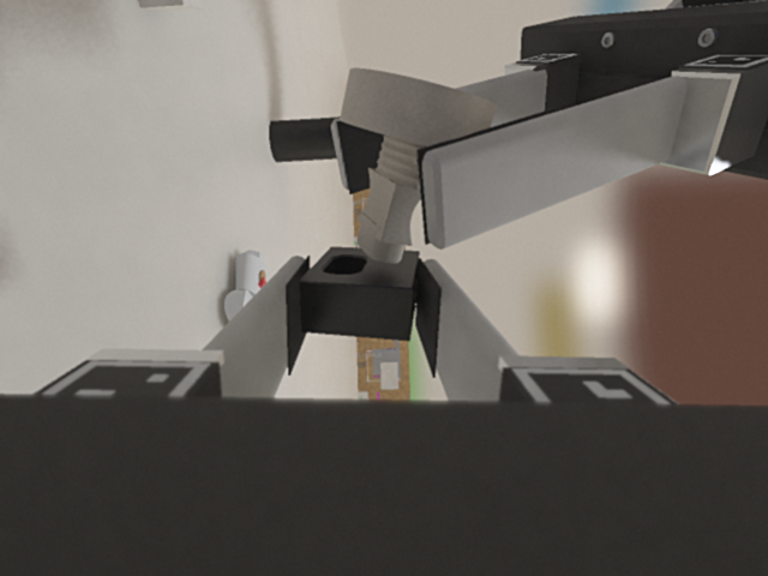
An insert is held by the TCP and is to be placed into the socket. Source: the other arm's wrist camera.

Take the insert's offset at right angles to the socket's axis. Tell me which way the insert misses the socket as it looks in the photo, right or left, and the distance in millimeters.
Right, 9.9 millimeters
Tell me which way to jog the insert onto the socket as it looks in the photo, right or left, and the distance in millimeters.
Left, 9.9 millimeters
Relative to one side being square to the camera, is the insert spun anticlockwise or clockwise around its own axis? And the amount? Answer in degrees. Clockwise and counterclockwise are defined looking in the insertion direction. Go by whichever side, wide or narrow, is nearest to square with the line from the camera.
Anticlockwise, 26°
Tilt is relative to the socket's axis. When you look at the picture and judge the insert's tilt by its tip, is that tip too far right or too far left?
The tip is too far left.
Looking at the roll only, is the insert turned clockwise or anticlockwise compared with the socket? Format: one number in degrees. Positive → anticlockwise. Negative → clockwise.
30
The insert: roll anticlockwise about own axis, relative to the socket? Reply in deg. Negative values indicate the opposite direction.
30
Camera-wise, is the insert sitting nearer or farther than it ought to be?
nearer
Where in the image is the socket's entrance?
(345, 263)
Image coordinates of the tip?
(377, 251)
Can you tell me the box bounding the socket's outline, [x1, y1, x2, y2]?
[323, 254, 366, 274]
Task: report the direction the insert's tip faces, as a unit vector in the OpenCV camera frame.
[-0.24, 0.90, 0.37]
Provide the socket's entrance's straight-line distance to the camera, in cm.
13.1 cm
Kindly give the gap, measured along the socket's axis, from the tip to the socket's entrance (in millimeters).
4.5 mm
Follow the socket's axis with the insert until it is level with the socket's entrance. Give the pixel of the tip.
(377, 265)
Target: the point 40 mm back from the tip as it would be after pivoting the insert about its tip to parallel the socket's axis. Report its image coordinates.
(379, 109)
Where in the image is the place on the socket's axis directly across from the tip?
(345, 250)
